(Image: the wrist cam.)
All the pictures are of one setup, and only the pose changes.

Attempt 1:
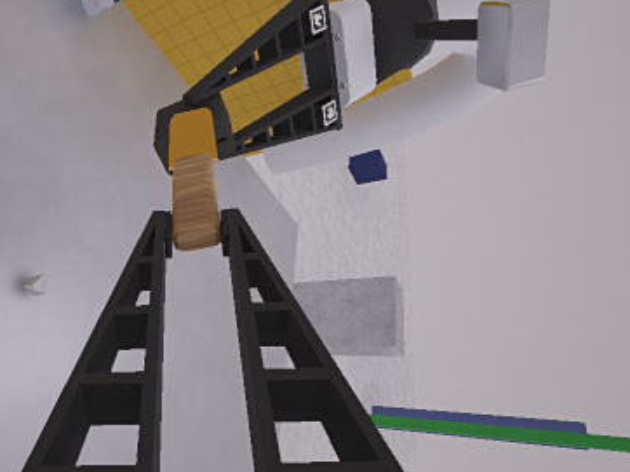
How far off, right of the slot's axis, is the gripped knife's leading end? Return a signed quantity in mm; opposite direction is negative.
-7.7
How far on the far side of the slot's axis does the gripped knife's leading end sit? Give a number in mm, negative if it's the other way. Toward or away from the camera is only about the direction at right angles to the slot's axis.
-23.1
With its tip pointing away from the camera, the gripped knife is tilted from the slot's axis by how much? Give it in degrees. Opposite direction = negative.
0
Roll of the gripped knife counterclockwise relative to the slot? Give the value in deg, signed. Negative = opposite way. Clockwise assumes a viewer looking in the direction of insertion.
-11

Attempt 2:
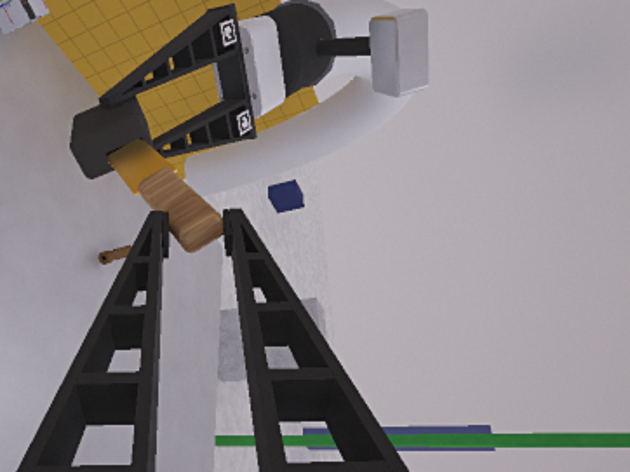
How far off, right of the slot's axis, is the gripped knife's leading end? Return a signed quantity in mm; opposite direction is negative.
-1.0
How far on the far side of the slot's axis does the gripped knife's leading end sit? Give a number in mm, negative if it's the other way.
-3.2
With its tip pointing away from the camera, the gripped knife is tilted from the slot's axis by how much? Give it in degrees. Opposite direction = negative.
6
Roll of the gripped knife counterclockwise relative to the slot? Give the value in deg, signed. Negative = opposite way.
2
